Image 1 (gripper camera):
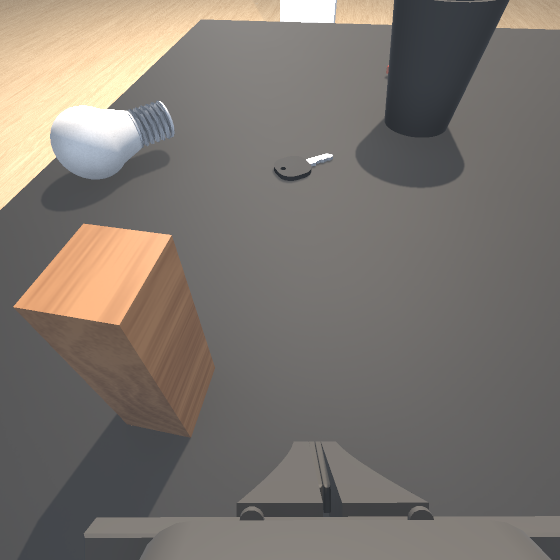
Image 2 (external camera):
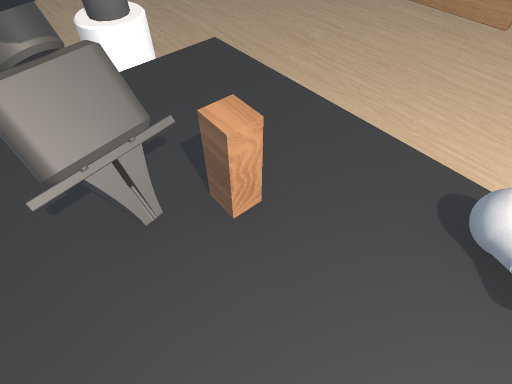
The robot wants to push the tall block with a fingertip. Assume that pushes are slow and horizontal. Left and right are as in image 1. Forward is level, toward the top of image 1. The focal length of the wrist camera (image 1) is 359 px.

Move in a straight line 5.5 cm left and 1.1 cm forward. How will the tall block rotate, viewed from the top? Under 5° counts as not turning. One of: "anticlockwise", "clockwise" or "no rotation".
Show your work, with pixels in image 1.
The push goes from (314, 452) to (163, 421).
In image 1, it goes mostly left.
The center of mass is at (145, 346). Projected to the push's height, it's at (167, 384).
The push's line passes below the center of mass.
Pushing left, below the center of mass, turns it clockwise.
Answer: clockwise

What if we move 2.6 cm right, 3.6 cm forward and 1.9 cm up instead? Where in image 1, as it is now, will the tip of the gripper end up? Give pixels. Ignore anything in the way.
(380, 333)

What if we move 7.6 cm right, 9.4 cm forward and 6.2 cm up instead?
(508, 141)

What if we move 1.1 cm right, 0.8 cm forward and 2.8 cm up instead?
(354, 396)

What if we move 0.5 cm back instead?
(315, 469)

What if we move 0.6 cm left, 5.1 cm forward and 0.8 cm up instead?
(292, 315)
